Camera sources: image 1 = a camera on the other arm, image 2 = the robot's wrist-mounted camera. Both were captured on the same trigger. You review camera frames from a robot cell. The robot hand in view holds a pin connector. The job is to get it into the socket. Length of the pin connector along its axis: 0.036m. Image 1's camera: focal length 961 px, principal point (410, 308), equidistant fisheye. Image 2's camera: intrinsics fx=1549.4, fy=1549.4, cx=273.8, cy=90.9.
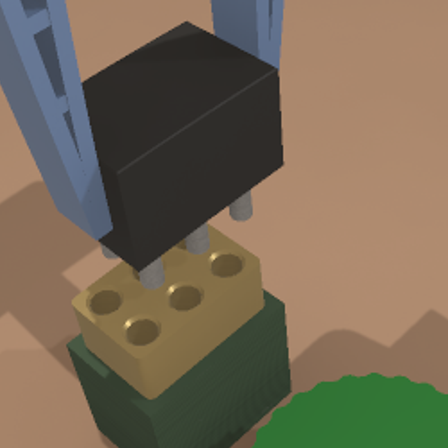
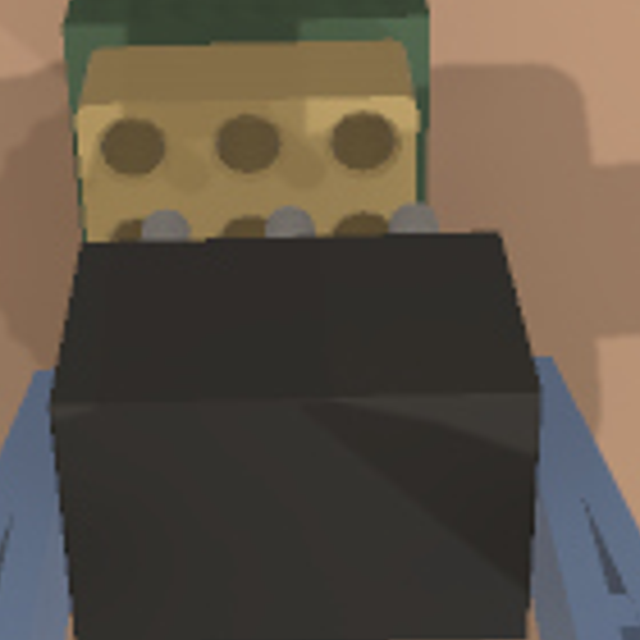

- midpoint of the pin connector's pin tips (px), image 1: (178, 231)
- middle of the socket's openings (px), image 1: (165, 281)
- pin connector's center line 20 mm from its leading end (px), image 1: (165, 156)
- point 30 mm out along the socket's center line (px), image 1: (144, 174)
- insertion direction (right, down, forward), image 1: [-0.05, 0.64, 0.77]
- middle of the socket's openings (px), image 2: (249, 198)
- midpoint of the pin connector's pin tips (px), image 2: (291, 279)
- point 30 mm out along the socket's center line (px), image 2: (247, 369)
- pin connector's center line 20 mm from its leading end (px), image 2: (294, 405)
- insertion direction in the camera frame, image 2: [-0.01, -0.44, 0.90]
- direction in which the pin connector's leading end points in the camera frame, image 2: [-0.01, -0.44, 0.90]
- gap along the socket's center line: 12.8 mm
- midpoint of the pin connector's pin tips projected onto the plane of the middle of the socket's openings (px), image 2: (289, 212)
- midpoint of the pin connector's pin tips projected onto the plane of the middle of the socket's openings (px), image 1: (185, 274)
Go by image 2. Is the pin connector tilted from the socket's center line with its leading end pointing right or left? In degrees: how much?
0°
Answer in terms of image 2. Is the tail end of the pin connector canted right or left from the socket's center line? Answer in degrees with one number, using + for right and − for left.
0
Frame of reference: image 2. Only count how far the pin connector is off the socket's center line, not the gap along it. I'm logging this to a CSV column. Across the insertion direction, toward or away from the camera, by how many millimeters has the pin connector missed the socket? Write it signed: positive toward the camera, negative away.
-1.8
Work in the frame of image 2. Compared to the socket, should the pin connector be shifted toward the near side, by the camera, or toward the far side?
Toward the near side, 1.8 mm.
